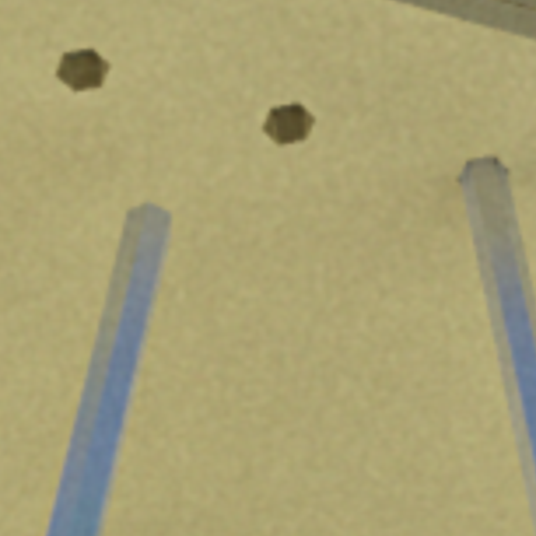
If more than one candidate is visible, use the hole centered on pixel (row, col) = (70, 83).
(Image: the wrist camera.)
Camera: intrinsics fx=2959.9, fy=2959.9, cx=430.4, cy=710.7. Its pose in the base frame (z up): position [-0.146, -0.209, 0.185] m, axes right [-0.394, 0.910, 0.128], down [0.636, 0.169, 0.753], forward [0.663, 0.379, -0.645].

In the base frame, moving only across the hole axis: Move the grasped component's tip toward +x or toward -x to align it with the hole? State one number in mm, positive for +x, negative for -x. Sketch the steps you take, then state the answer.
Move to the right ≈ -3.5 mm, along [-0.39, 0.92, 0.00]
Move further from the camera ≈ -4.7 mm, along [0.92, 0.39, 0.00]
x: -3.5 × -0.39 + -4.7 × 0.92 = -3.0 mm
Final answer: -3.0
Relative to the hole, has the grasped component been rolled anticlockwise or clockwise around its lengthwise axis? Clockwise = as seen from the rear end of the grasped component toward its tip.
Anticlockwise
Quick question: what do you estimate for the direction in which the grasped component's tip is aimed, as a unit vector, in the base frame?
[-0.01, 0.22, -0.98]
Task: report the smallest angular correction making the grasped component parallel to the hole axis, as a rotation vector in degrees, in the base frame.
[-12, 0, 0]
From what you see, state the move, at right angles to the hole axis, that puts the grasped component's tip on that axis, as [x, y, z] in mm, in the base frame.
[-3.0, -5.0, 0.0]
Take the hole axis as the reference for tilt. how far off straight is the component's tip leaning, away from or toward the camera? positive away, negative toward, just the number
+5°
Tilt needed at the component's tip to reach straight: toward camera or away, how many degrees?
Toward, 5°
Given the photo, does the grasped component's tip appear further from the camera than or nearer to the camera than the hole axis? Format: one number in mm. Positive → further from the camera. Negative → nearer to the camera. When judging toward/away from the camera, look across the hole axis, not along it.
4.7
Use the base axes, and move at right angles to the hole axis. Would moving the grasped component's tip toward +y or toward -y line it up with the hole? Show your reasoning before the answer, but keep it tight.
Move to the right ≈ -3.5 mm, along [-0.39, 0.92, 0.00]
Move further from the camera ≈ -4.7 mm, along [0.92, 0.39, 0.00]
y: -3.5 × 0.92 + -4.7 × 0.39 = -5.1 mm
Final answer: -y
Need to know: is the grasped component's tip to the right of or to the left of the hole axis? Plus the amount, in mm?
Right, 3.5 mm
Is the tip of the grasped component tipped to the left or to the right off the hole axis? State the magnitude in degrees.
Right, 12°
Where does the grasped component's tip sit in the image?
[150, 220]
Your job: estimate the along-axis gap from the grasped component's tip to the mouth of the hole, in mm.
10.2 mm
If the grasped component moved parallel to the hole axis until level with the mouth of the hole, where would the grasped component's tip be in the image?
[140, 123]
